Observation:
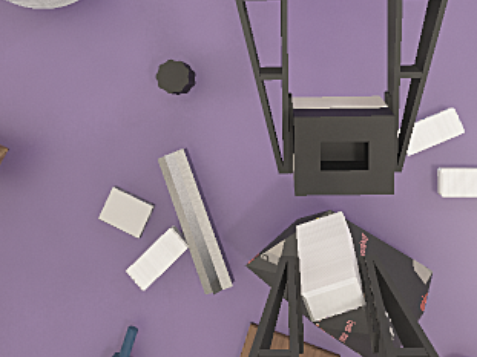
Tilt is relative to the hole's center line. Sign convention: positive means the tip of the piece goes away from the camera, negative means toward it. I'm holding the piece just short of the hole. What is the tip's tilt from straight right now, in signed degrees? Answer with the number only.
-5

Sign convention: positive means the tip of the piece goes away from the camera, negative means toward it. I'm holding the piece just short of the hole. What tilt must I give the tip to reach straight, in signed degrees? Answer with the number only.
5

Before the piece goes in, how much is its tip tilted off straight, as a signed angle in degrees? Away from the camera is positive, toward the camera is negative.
-5°

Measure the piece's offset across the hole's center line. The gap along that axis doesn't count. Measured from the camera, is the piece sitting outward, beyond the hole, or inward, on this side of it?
Outward

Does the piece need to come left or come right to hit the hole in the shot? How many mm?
Right, 10.0 mm

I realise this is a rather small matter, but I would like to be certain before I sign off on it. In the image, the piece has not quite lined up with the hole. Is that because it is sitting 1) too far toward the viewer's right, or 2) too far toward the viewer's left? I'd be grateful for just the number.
2

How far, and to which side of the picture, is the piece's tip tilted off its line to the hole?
2° to the right

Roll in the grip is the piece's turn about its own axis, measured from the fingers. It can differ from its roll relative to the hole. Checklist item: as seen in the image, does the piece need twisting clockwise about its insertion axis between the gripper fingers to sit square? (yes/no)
Yes

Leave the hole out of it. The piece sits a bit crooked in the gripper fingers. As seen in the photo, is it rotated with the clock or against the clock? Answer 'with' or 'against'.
against

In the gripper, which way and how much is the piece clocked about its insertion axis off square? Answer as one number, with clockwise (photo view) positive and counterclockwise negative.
-19°

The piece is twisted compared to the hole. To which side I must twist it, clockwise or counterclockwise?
Clockwise

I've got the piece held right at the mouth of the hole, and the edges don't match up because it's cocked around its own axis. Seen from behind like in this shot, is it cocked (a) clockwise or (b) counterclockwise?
b

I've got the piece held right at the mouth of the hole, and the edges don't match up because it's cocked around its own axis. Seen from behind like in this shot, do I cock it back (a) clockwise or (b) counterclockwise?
a
